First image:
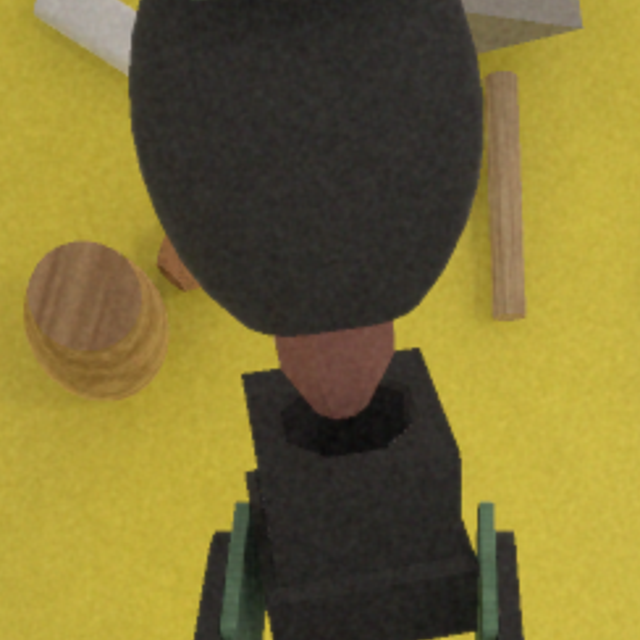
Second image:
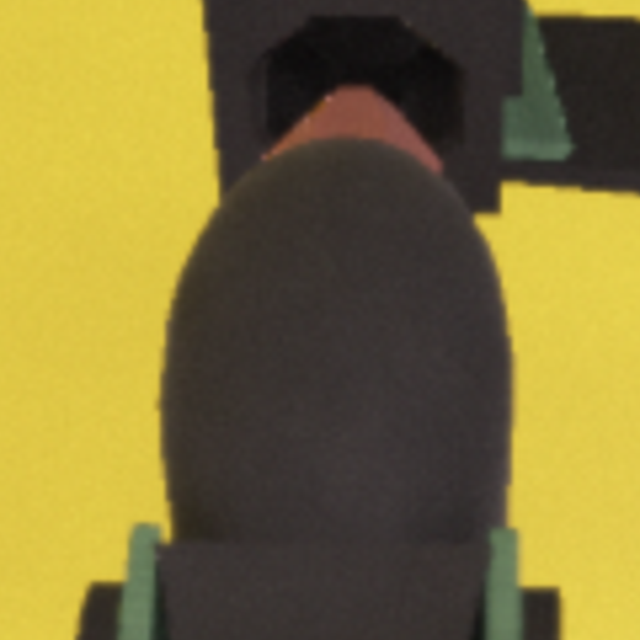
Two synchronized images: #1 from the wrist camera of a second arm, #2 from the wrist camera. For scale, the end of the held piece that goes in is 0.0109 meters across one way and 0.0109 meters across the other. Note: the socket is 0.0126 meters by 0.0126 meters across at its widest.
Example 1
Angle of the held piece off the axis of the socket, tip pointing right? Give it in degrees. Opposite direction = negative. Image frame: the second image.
0
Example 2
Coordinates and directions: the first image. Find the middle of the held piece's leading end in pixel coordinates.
x=340, y=402
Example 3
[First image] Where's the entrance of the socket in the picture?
x=345, y=411
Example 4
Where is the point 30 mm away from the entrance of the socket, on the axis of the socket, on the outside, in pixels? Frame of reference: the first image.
x=314, y=108
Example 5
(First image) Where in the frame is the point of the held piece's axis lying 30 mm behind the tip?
x=307, y=95
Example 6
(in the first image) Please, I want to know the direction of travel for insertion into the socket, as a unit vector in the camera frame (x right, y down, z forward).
[0.04, 0.73, 0.69]
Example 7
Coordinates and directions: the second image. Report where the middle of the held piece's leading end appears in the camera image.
x=355, y=119
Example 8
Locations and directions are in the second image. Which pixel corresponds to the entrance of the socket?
x=357, y=103
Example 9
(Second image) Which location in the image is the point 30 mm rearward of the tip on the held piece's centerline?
x=338, y=472
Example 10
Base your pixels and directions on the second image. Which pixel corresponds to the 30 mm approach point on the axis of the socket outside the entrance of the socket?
x=339, y=452
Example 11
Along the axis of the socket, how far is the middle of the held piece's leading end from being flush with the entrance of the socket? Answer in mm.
1.1 mm
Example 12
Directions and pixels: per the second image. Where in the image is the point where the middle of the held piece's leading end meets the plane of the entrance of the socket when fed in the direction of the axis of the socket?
x=356, y=108
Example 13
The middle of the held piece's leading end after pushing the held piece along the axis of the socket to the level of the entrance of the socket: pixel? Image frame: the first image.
x=341, y=411
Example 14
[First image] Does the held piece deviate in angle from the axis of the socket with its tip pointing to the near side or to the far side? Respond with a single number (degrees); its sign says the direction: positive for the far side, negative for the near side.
0
